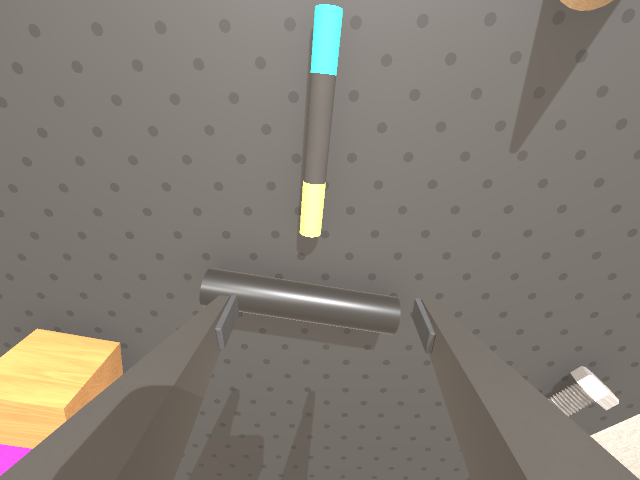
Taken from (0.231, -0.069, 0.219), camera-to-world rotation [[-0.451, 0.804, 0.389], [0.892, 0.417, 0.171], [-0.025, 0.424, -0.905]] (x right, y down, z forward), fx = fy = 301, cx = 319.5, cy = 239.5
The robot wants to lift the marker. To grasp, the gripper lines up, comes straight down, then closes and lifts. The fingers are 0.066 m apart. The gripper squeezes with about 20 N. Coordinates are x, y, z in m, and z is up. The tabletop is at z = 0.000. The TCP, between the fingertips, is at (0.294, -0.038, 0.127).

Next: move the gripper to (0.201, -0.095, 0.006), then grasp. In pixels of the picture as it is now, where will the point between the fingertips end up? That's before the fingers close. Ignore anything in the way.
(312, 27)

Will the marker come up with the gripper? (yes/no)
yes

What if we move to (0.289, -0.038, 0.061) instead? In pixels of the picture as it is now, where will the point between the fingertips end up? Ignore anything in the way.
(330, 227)

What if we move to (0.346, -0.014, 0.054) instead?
(321, 307)

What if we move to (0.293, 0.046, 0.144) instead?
(526, 419)

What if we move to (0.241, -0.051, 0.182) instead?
(410, 240)
